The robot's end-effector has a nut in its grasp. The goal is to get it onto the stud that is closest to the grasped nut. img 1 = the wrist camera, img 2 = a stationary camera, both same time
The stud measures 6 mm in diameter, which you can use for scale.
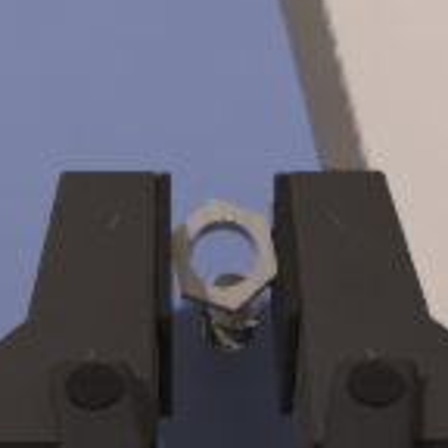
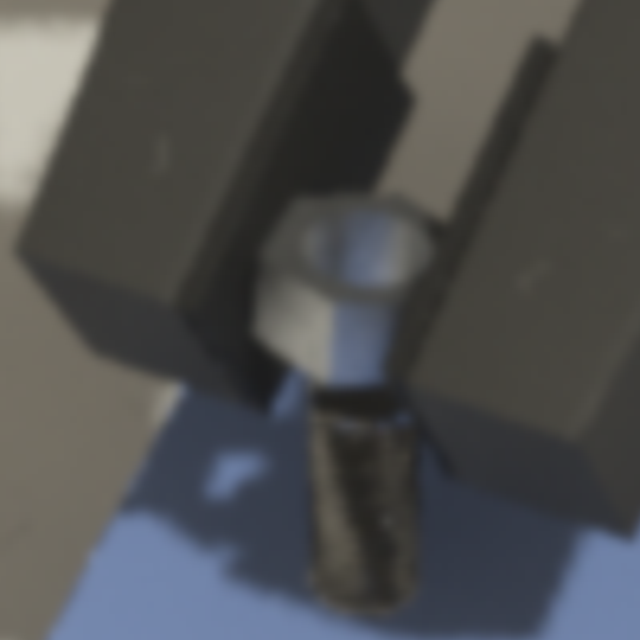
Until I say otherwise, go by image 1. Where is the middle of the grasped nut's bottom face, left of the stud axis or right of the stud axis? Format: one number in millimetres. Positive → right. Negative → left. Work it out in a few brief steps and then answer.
Leading end at x=223, y=262, stud at x=232, y=299
Gap along the axis ≈ 5.9 mm
Pushed straight on, it lands at x=221, y=277
Its miss has a component of 10.5 px left
Scale that way ≈ 9.67 px/mm
Offset = 10.5 / 9.67 = 1.1 mm
=> -1.1
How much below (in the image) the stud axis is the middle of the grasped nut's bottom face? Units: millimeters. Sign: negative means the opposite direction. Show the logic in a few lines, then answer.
Leading end at x=223, y=262, stud at x=232, y=299
Gap along the axis ≈ 5.9 mm
Pushed straight on, it lands at x=221, y=277
Its miss has a component of 22.0 px up in the image
Scale that way ≈ 9.4 px/mm
Offset = 22.0 / 9.4 = 2.3 mm
=> -2.3
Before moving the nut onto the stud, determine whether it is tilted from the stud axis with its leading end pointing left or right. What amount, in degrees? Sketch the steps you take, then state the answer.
Leading end at x=223, y=262
10 mm back along its center line: x=223, y=244
If it were straight, that would be at x=226, y=234
The difference has a component of 3.4 px left
At about 10.78 px/mm, that's 3.4 / 10.78 = 0.3 mm
Its back end leans asin(0.3 / 10) = 2° that way, so its leading end points right
=> Right, 2°
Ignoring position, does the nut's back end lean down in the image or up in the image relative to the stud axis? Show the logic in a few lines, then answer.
Leading end at x=223, y=262
10 mm back along its center line: x=223, y=244
If it were straight, that would be at x=226, y=234
The difference has a component of 9.3 px down in the image
At about 10.38 px/mm, that's 9.3 / 10.38 = 0.9 mm
Its back end leans asin(0.9 / 10) = 5° that way, so its leading end points up in the image
=> Down
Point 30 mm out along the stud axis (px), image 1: x=245, y=215
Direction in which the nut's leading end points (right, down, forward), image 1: [0.01, 0.17, 0.99]
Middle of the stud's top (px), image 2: x=364, y=390
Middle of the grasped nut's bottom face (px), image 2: x=360, y=331
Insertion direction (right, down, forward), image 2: [0.01, 0.83, 0.56]
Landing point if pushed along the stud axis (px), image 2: x=360, y=421
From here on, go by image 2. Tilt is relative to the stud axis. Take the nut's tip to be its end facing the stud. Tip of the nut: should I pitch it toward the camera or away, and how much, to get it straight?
Away, 4°
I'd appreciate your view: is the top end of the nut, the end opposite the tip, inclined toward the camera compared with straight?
No
